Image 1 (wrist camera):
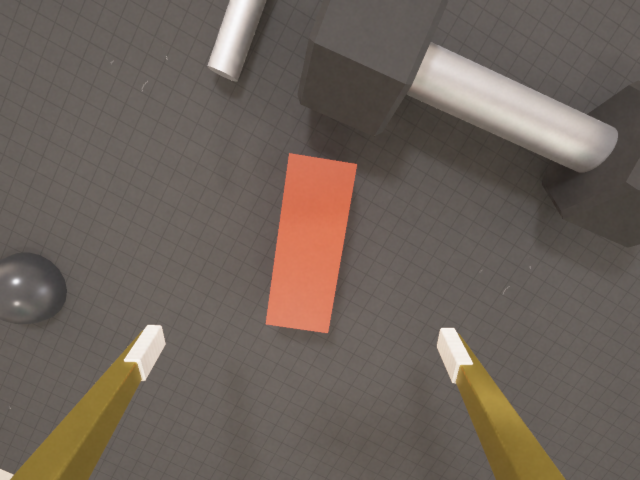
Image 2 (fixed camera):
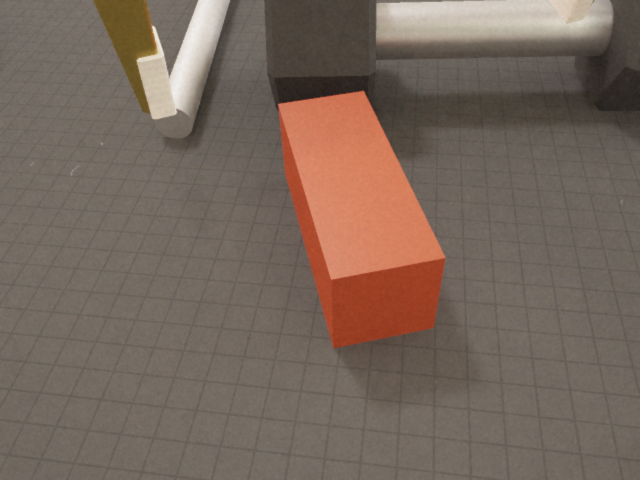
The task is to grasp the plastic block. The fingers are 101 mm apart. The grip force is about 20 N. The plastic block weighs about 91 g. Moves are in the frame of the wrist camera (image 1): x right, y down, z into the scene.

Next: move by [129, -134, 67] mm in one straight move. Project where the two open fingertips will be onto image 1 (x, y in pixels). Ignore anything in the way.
[448, 61] and [627, 64]

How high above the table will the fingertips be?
-2 mm

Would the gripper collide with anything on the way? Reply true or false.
true
